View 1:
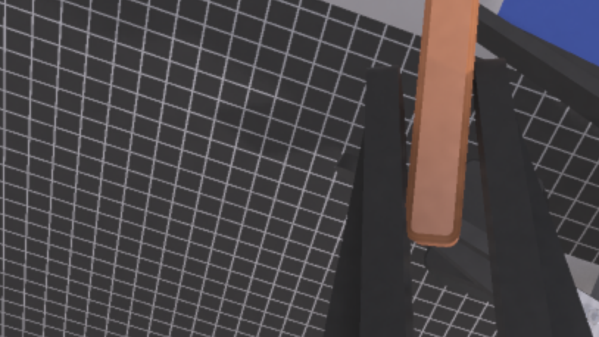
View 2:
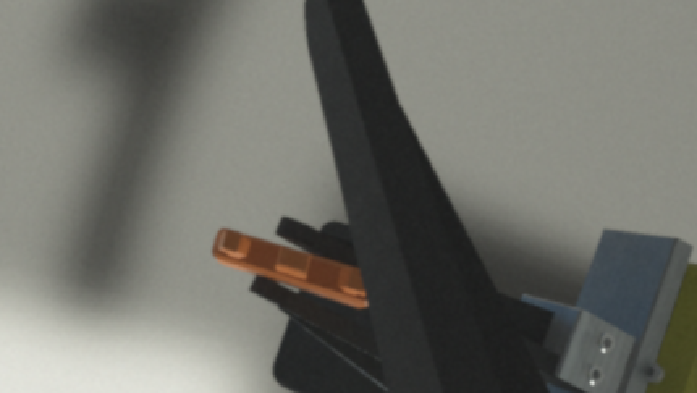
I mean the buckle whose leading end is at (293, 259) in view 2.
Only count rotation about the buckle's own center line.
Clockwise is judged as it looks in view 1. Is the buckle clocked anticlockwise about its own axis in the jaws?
no
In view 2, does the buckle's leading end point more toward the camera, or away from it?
toward
